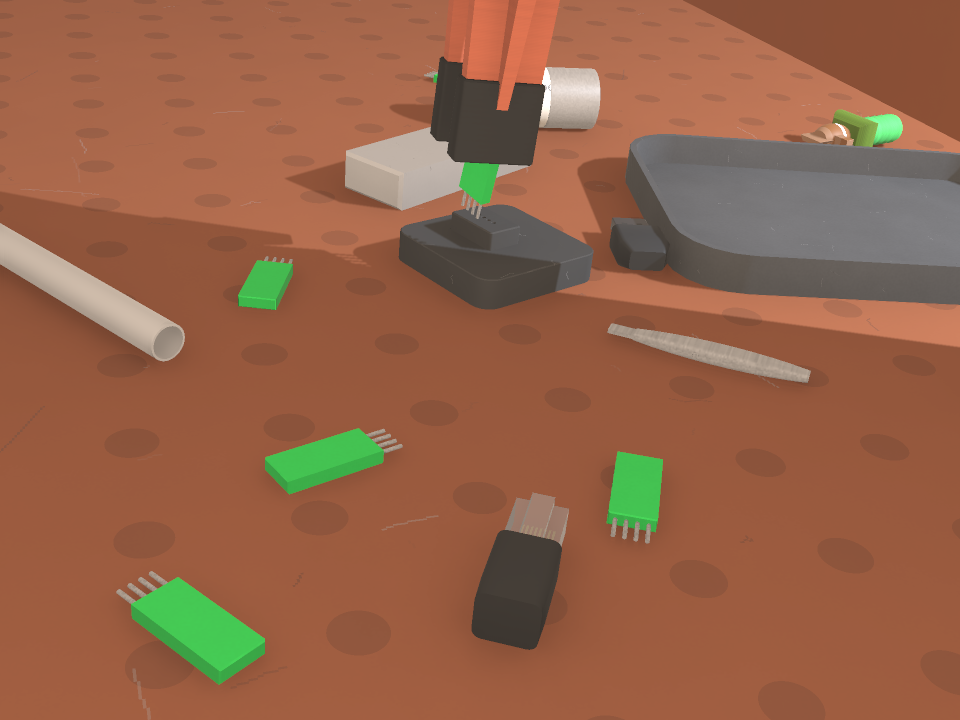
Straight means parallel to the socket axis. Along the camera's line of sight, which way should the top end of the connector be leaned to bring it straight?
Away from the camera

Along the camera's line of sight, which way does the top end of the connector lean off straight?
Toward the camera

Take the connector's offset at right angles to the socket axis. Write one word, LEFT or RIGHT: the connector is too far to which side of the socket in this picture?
LEFT

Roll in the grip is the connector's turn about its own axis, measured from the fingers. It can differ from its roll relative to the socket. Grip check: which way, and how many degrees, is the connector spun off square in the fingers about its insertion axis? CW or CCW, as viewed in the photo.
CCW 23.8°

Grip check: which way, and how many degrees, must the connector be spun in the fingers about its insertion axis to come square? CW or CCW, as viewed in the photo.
CW 23.8°

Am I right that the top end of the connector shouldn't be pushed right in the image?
Yes

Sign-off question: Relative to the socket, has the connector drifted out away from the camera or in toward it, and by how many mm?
In toward the camera, 7.9 mm
